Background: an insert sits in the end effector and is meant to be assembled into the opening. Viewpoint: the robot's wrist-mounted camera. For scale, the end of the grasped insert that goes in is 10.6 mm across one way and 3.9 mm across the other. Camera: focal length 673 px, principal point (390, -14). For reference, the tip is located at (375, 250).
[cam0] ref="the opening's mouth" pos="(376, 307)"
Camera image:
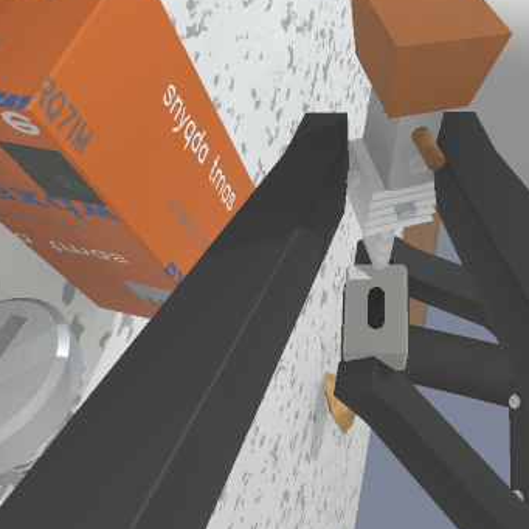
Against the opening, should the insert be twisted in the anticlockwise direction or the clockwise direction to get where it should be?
clockwise

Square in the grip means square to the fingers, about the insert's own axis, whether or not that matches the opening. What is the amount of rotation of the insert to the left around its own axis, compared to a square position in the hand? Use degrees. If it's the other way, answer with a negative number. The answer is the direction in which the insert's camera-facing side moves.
-20.6

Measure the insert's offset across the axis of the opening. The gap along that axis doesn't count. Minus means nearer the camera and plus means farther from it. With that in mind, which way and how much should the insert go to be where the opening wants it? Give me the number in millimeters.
+3.9 mm

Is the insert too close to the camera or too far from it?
Too close

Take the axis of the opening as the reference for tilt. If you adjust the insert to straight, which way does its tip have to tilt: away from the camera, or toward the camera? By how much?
Away from the camera, 16.9 degrees

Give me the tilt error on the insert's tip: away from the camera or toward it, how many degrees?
Toward the camera, 16.9°

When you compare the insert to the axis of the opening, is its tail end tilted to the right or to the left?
Right

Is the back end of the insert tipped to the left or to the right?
right

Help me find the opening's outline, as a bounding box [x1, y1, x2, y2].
[367, 287, 384, 328]

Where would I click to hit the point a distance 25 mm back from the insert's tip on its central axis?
(390, 175)

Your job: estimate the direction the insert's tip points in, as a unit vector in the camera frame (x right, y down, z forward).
[-0.14, 0.84, 0.52]

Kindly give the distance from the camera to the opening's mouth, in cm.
22.5 cm

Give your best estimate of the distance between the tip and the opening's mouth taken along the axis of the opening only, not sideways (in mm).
57.5

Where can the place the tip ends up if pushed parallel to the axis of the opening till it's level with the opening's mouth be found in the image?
(374, 321)

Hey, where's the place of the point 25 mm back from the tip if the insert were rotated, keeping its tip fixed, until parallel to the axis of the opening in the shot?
(375, 205)

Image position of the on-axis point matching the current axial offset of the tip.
(377, 234)
